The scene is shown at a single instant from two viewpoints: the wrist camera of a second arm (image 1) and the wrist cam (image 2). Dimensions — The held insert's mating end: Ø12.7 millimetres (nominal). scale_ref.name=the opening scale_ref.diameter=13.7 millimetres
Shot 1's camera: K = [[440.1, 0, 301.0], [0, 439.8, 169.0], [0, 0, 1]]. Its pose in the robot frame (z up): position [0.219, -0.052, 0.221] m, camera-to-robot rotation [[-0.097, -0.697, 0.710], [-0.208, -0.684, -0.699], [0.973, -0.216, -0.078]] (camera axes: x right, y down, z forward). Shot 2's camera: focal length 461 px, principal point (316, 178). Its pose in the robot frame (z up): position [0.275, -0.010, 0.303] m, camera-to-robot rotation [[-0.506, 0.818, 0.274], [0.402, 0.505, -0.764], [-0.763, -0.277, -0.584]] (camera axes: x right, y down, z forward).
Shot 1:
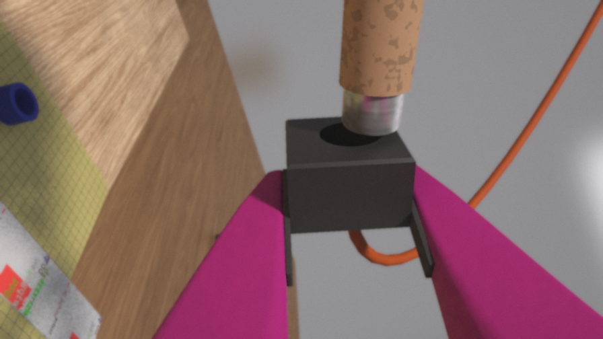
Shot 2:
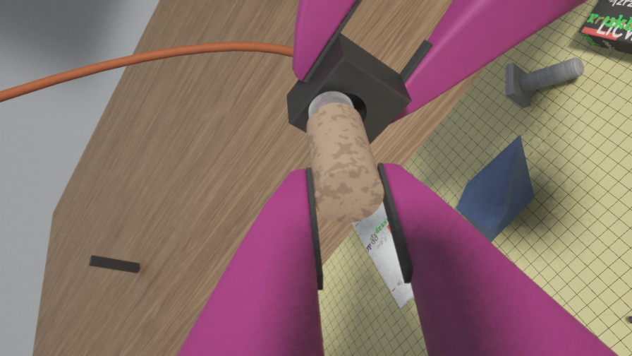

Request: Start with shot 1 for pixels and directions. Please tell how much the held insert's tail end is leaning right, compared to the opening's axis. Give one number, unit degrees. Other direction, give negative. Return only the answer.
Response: +4
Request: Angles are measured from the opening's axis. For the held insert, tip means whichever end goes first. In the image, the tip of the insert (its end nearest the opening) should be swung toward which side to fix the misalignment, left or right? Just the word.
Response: right
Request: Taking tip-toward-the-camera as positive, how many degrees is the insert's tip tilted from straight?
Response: -3 degrees
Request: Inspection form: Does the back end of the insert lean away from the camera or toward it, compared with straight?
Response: The back end leans 3° toward the camera.
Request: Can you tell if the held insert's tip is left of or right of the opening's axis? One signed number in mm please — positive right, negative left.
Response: +4.3
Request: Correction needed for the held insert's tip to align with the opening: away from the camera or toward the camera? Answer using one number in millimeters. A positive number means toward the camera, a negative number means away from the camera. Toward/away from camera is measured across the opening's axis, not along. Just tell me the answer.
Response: +1.0
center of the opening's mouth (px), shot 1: (350, 133)
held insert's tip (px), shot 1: (370, 123)
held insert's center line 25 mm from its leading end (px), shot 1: (383, 3)
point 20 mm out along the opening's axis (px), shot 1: (351, 41)
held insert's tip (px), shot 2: (331, 111)
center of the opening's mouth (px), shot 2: (342, 113)
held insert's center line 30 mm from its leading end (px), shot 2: (344, 175)
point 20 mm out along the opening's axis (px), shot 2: (353, 158)
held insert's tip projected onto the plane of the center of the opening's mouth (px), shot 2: (330, 107)
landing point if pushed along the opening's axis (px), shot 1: (370, 132)
